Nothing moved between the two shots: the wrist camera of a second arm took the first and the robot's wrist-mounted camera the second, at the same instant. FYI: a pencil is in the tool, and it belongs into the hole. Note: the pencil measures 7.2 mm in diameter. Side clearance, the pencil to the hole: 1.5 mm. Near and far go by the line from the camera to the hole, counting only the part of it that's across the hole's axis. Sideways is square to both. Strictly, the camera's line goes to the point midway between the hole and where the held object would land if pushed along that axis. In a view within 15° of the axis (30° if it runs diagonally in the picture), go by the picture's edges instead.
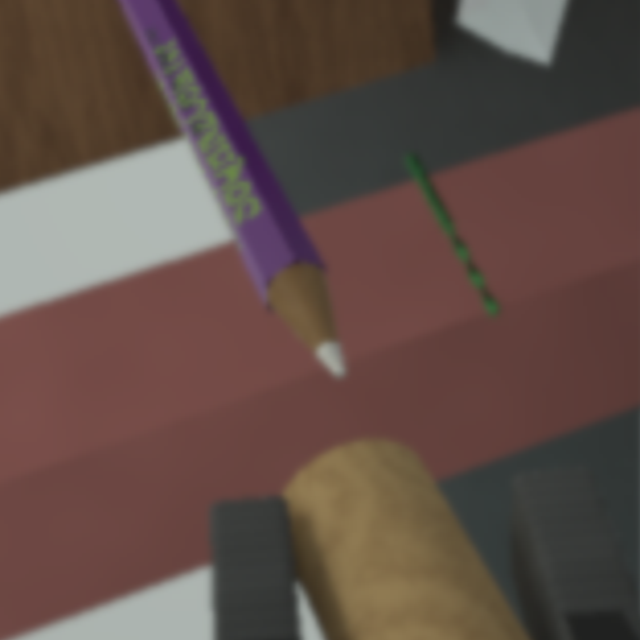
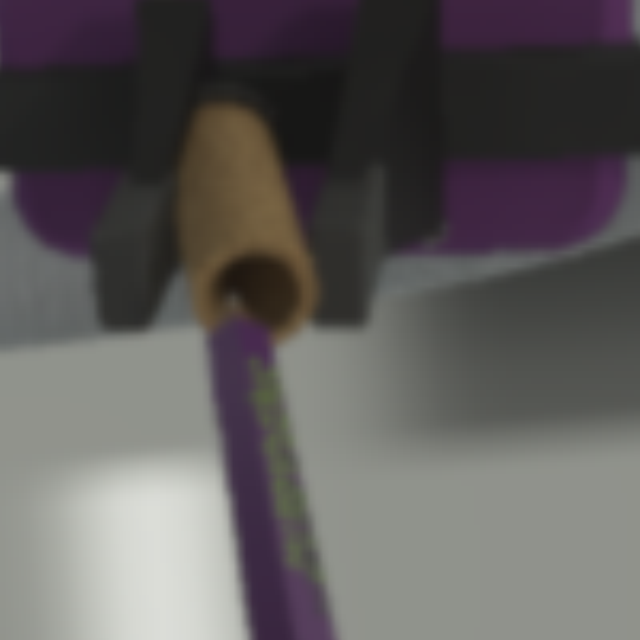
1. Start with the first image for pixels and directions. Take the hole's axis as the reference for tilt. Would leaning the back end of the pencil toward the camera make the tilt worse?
Yes
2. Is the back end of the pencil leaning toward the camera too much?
Yes
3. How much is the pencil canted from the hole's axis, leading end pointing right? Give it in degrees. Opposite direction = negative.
-2
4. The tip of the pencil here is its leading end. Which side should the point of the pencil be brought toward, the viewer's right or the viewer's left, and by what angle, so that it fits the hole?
The viewer's right, 2°
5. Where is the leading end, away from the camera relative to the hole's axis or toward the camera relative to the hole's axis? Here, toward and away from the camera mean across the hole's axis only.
toward
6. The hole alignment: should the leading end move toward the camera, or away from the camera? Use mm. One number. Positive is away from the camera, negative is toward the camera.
3.1
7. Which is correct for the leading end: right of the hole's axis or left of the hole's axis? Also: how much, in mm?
4.5 mm right
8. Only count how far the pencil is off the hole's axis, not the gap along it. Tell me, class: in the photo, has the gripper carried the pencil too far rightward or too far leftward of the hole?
It has carried it too far rightward.
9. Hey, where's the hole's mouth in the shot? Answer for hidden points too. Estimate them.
(350,500)
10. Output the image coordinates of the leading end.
(340,373)
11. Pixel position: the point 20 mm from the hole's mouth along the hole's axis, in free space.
(276,356)
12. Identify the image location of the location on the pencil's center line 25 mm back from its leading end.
(260,219)
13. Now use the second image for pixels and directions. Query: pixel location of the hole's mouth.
(254,296)
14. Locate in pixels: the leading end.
(229,301)
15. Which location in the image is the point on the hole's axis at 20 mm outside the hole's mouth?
(274,377)
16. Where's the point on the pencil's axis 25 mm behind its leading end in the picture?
(248,402)
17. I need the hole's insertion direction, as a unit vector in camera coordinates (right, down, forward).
[0.00, -0.52, 0.85]
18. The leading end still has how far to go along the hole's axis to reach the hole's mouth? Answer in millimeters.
10.4 mm
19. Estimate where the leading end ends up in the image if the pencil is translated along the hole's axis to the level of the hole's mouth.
(220,262)
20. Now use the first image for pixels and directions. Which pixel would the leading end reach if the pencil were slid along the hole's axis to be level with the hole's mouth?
(385,451)
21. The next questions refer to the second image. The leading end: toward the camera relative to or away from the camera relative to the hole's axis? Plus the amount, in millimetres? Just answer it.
4.8 mm toward
